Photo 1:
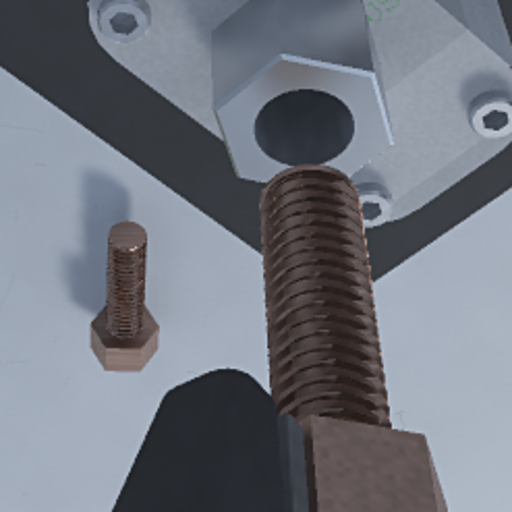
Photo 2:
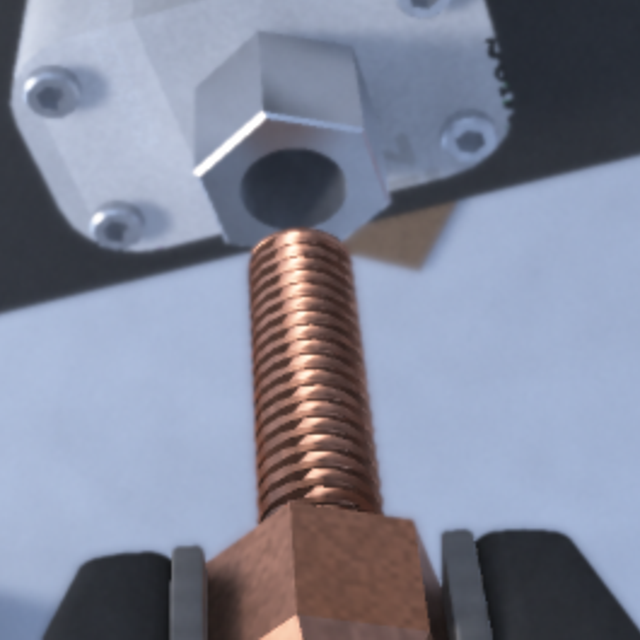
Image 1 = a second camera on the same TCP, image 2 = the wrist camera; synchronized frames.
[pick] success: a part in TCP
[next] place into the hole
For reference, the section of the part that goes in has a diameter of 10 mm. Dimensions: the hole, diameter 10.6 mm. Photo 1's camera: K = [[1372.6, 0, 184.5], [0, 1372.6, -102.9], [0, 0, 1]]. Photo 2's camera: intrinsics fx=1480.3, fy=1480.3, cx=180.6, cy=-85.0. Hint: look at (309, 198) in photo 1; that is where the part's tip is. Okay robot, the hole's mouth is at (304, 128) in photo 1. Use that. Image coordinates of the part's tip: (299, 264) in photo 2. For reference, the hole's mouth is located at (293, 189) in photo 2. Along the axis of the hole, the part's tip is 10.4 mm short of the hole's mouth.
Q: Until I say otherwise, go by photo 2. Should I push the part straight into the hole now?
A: Yes. It's lined up and straight, so push it straight in.
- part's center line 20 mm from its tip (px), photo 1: (325, 362)
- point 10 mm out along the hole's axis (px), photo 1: (310, 195)
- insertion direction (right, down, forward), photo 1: [0.01, -0.51, 0.86]
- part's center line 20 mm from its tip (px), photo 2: (314, 442)
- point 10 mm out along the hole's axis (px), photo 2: (299, 262)
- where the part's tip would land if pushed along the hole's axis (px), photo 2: (293, 188)
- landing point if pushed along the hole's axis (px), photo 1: (302, 129)
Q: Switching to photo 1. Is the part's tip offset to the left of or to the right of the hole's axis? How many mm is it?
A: 0.1 mm left
